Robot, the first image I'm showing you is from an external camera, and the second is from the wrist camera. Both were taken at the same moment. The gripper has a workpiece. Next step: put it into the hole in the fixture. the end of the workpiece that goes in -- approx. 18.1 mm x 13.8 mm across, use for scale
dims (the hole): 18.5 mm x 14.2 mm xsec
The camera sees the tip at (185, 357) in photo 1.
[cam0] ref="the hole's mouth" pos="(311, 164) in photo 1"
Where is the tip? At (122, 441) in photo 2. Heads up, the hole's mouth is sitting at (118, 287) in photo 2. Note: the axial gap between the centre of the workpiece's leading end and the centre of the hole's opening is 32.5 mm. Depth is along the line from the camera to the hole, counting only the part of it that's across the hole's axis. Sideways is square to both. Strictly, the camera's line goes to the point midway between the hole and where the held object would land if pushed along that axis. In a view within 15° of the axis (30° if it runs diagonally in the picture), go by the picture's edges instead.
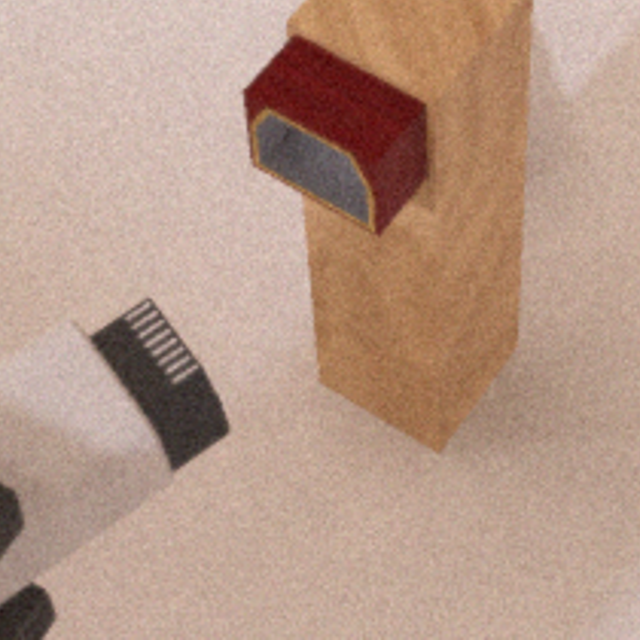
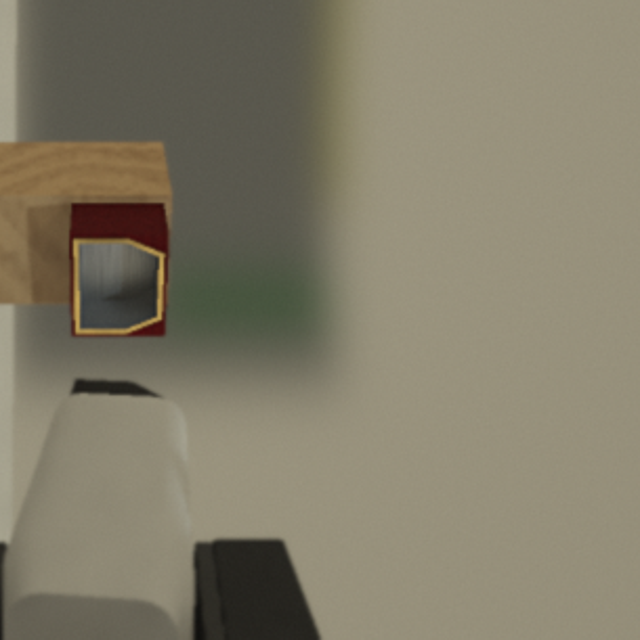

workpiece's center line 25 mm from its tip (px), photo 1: (13, 473)
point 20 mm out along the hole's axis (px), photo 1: (221, 270)
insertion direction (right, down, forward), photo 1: [0.53, -0.64, 0.55]
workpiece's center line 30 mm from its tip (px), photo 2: (105, 572)
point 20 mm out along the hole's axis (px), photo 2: (121, 361)
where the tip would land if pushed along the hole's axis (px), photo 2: (117, 305)
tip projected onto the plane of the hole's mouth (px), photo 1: (335, 178)

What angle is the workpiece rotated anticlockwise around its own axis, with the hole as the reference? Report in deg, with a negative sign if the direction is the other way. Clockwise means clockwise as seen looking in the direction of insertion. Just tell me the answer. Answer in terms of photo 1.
0

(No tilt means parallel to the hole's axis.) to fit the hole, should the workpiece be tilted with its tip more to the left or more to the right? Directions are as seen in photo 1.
left

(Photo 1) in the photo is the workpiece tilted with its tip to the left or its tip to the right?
right

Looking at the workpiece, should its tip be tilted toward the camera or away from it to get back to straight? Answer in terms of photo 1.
away
